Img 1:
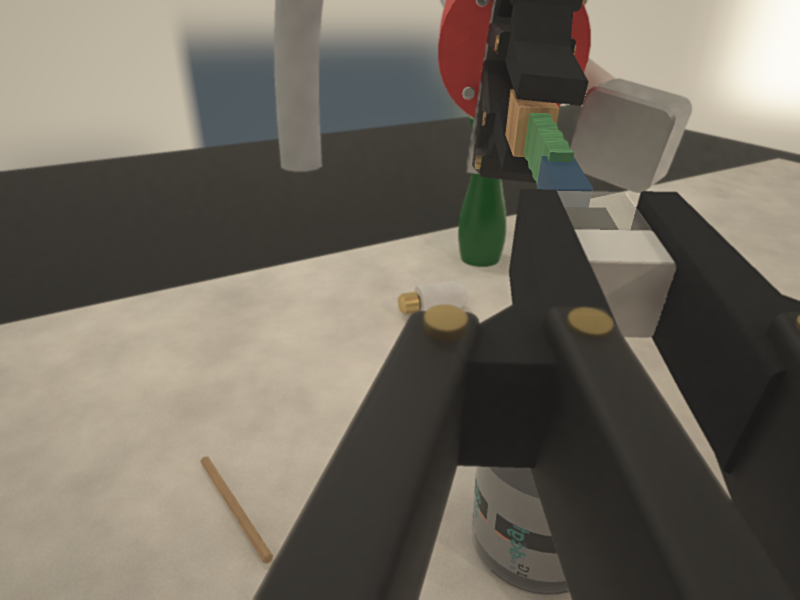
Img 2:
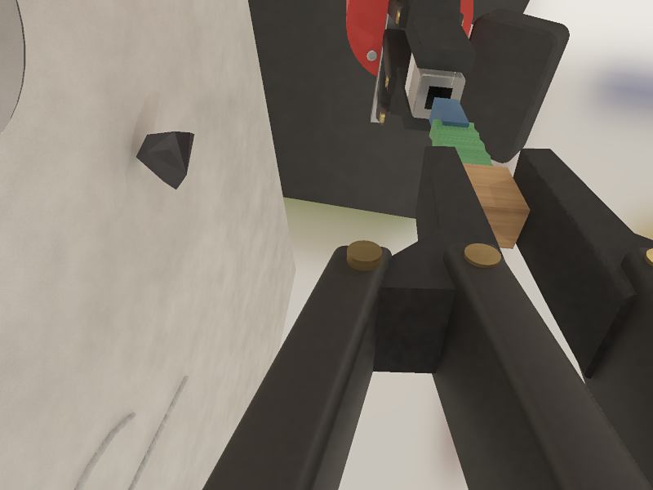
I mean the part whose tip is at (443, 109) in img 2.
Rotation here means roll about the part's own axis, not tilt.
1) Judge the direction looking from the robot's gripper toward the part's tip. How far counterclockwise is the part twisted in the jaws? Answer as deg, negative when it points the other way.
-4
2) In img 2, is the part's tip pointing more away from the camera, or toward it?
Away
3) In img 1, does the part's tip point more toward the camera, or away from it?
Toward
